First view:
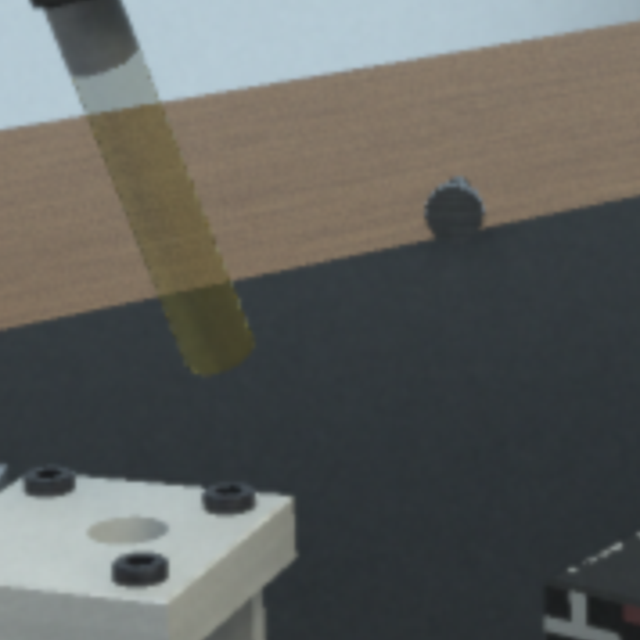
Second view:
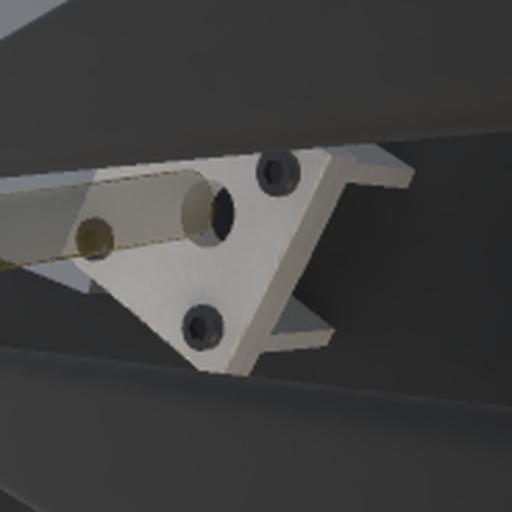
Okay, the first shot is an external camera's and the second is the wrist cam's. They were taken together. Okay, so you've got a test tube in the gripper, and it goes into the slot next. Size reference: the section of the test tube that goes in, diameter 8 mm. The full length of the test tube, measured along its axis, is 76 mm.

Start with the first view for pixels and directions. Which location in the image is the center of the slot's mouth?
(127,530)
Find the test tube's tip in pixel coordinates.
(221,357)
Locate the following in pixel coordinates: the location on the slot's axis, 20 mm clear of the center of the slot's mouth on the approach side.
(117,355)
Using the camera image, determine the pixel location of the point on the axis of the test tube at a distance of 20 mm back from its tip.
(160,200)
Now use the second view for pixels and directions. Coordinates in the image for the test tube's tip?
(196,202)
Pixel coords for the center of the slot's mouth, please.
(207,213)
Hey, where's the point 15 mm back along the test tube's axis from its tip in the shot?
(91,218)
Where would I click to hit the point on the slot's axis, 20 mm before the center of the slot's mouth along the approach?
(115,209)
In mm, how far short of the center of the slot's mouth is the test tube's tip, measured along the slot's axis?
19 mm
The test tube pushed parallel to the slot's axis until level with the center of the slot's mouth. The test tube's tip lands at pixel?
(278,207)
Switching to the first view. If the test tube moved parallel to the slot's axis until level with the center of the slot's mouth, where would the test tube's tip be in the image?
(230,519)
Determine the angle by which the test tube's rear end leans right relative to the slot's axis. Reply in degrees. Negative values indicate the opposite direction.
-17
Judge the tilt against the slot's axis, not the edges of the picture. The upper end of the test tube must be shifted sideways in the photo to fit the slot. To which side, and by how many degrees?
Right, 17°
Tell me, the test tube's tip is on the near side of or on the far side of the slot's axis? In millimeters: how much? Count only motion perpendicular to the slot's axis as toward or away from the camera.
2 mm to the far side
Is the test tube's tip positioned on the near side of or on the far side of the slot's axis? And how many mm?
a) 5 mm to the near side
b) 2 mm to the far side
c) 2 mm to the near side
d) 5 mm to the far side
b
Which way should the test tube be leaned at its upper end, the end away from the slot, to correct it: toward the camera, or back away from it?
Back away from it
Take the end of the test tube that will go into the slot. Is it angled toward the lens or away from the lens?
Away from the lens
